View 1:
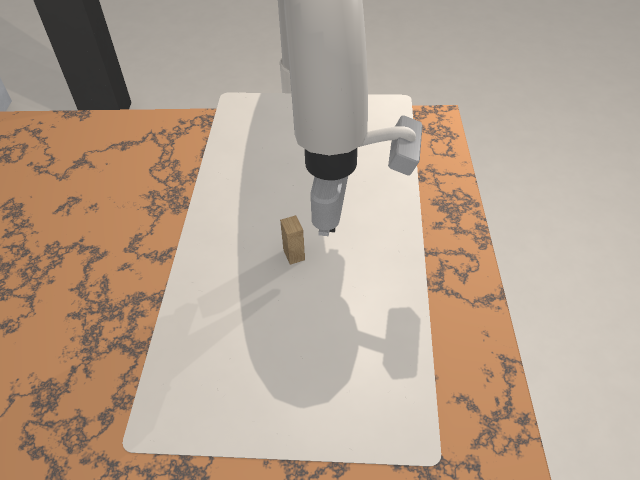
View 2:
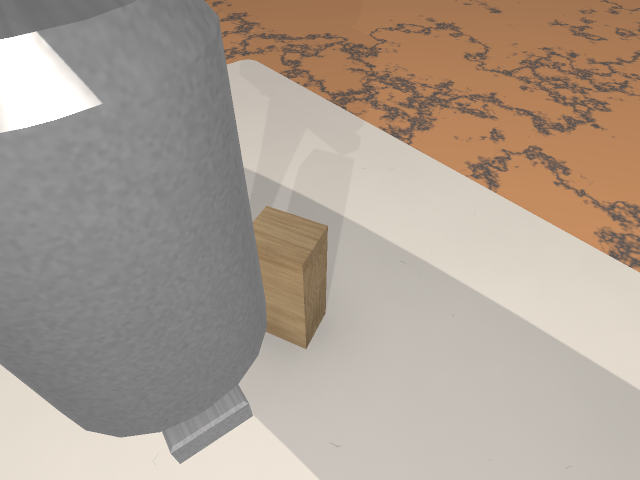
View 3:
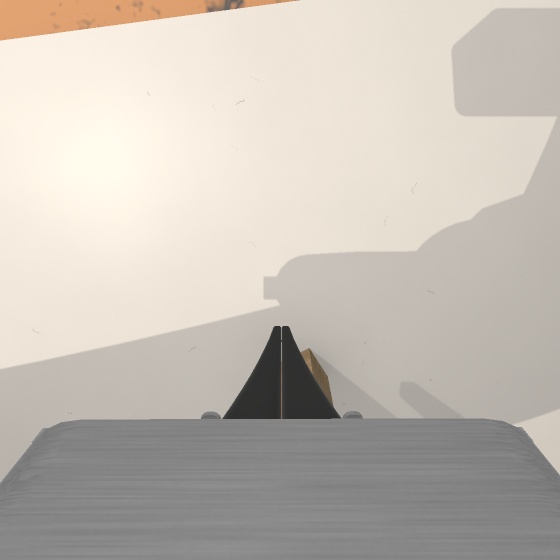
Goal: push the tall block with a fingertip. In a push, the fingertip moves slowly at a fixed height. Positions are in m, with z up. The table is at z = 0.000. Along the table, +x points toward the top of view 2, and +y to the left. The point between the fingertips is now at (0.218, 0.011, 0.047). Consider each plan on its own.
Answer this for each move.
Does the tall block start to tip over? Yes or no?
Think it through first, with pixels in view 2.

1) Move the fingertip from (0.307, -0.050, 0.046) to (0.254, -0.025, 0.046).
Center of mass: (287, 282)
Path: (341, 178) to (285, 259)
The push is 0.046 m up, and the edge of the base is 0.011 m past the center of mass.
Tipping takes table friction over about 0.2, and most tables have more.
Answer: Yes

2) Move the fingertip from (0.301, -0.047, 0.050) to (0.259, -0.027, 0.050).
Center of mass: (287, 282)
Path: (335, 181) to (290, 244)
The push is 0.050 m up, and the edge of the base is 0.011 m past the center of mass.
Tipping takes table friction over about 0.2, and most tables have more.
Answer: Yes
